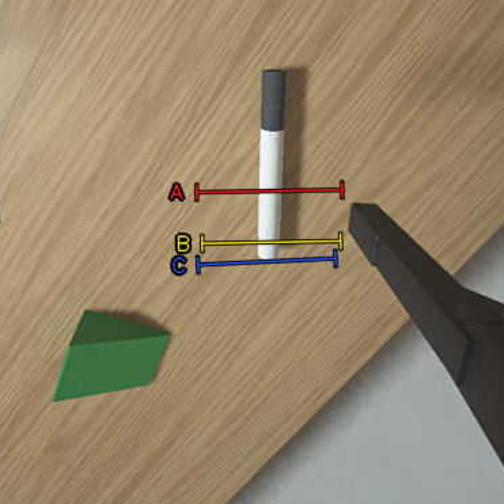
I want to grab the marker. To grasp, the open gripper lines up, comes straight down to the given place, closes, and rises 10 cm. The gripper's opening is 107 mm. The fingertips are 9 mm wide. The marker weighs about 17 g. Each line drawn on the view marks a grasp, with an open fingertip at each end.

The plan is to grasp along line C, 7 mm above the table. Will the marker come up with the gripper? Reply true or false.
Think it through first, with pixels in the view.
Open fingertips: [198, 264] and [335, 258]
Way in: clear.
Between the pads: nothing. They close 2 mm to the side of it.
Answer: false
